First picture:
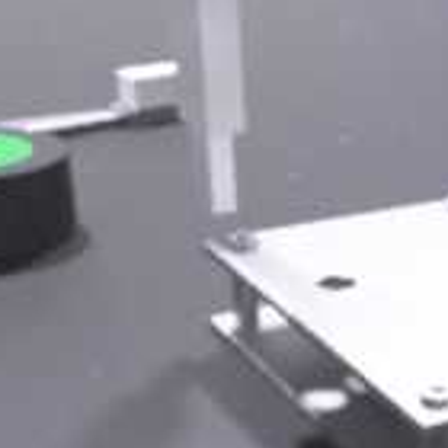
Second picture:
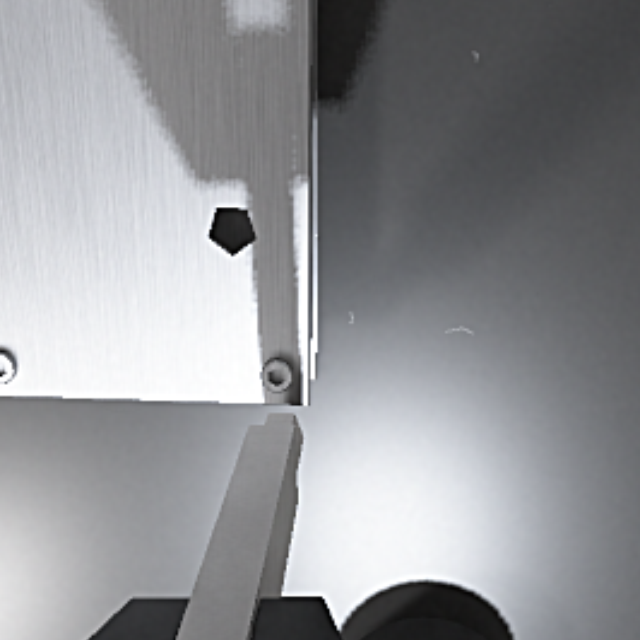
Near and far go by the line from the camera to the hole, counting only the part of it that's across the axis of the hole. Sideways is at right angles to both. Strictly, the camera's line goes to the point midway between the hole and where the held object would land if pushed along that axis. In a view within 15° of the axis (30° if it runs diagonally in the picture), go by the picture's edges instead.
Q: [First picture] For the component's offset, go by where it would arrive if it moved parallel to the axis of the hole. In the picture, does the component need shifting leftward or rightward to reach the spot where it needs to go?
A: It needs shifting rightward.
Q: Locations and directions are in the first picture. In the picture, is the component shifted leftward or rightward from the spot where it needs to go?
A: It's shifted leftward.
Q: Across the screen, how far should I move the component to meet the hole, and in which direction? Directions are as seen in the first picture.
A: 20 mm to the right
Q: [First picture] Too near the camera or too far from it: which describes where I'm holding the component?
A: Too far from it.
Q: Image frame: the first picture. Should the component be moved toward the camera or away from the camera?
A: toward the camera
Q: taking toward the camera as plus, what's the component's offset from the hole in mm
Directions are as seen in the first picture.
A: -25 mm
